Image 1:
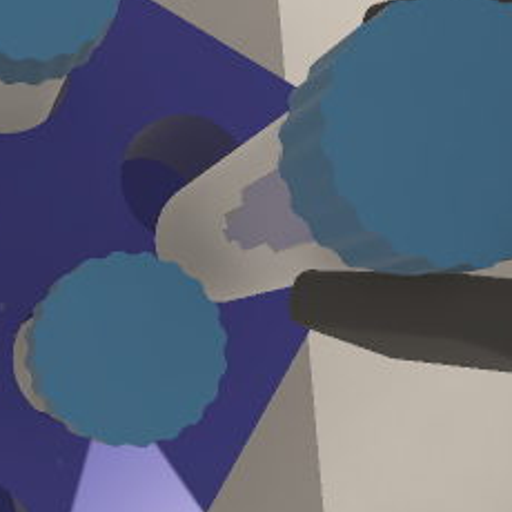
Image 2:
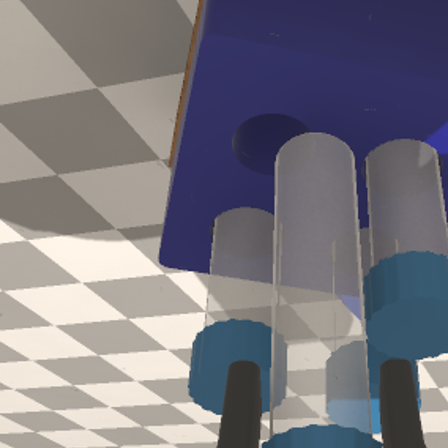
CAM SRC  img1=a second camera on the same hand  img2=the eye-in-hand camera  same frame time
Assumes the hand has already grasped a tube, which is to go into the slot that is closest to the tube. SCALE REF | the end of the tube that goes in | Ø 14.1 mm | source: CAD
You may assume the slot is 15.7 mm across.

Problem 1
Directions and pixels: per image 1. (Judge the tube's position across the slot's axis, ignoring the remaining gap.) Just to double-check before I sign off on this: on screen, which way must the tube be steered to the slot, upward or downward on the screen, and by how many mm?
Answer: Upward, 8.6 mm
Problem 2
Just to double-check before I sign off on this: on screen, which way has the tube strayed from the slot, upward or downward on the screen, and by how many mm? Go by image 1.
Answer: Downward, 8.6 mm
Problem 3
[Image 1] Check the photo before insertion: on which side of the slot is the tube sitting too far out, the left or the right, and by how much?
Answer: The right, 1.6 mm
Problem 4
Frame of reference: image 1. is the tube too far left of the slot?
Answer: no
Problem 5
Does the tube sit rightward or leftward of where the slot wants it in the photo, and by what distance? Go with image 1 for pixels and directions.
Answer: Rightward, 1.6 mm
